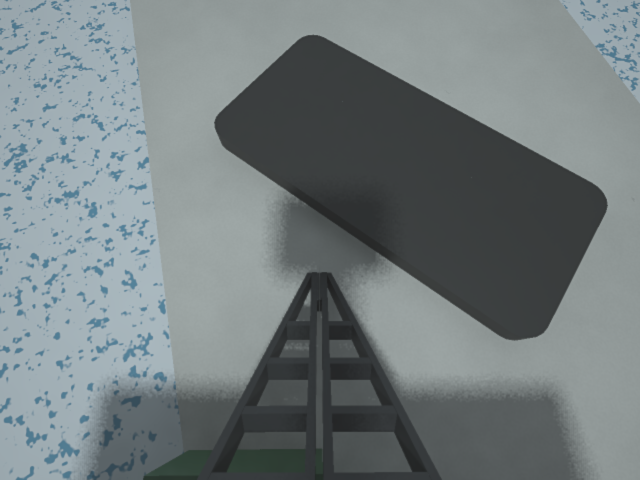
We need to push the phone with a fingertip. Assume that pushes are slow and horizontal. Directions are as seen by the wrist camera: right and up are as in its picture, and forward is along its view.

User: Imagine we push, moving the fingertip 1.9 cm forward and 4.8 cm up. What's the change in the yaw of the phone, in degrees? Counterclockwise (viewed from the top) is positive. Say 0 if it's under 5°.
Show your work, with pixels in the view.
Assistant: The push goes from (319, 278) to (319, 153).
In the view, it goes mostly up.
The center of mass is at (399, 165).
The push's line passes left of the center of mass.
Pushing up, left of the center of mass, turns it clockwise.
Answer: -18

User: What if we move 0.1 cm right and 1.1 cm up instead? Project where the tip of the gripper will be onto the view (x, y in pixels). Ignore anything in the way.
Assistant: (323, 245)

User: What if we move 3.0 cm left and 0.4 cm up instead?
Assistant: (232, 265)

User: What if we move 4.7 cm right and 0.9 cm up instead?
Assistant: (454, 252)

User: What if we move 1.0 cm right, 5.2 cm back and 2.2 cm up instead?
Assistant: (369, 193)

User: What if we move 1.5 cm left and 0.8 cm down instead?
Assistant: (276, 301)
